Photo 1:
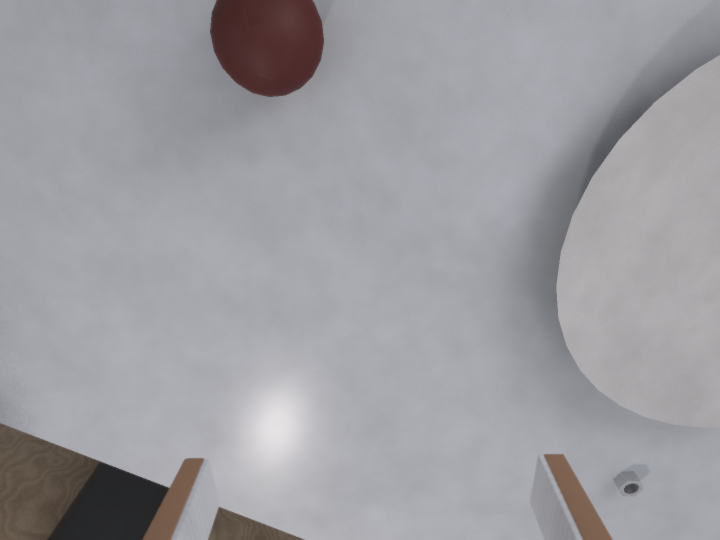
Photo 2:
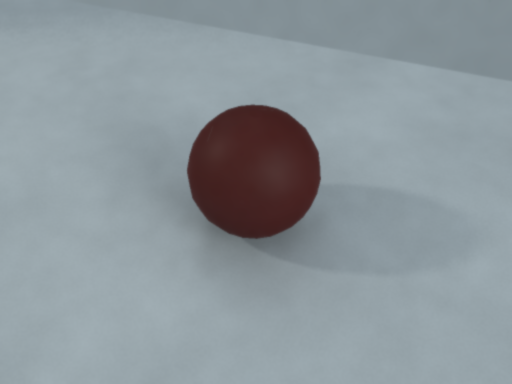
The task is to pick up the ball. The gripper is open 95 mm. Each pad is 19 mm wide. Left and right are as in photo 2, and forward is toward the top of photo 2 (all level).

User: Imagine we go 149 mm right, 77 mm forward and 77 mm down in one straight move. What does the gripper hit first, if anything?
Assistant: Nothing
